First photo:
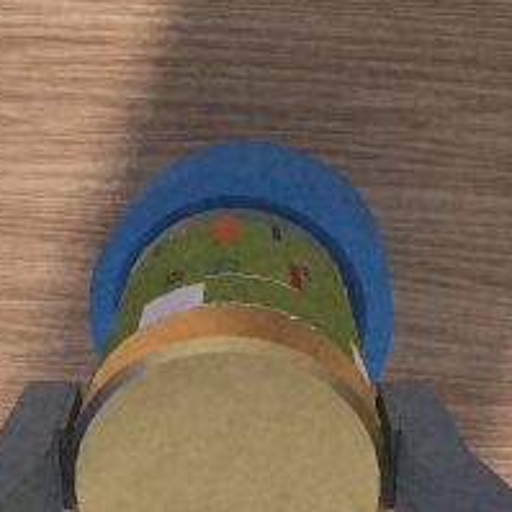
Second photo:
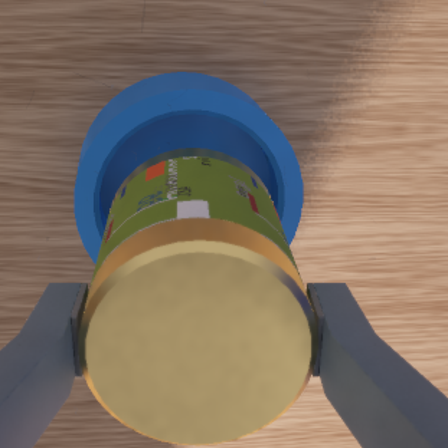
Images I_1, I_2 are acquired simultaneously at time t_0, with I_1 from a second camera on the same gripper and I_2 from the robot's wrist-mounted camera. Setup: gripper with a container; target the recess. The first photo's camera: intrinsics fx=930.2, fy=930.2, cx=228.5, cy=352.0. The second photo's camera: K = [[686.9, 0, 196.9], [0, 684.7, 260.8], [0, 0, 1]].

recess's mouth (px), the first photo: (238, 320)
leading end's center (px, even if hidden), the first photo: (235, 315)
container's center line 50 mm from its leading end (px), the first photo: (231, 404)
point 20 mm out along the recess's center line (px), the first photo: (230, 350)
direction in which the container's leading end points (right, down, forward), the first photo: [0.02, -0.42, 0.91]
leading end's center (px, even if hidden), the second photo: (192, 227)
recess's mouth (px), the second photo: (190, 205)
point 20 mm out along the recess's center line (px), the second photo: (196, 225)
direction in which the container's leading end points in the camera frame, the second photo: [-0.02, -0.42, 0.91]
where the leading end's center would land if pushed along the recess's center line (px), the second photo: (190, 218)
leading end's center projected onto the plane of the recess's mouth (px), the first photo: (238, 302)
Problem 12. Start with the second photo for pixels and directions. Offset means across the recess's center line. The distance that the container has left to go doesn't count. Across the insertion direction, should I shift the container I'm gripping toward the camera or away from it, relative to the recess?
I should shift it toward the camera.
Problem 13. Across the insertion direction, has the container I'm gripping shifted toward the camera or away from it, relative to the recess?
It has shifted away from the camera.
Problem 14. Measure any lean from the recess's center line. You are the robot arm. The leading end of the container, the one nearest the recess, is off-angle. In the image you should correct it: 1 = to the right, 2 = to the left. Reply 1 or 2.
2
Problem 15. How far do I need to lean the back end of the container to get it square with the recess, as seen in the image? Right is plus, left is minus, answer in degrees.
5°
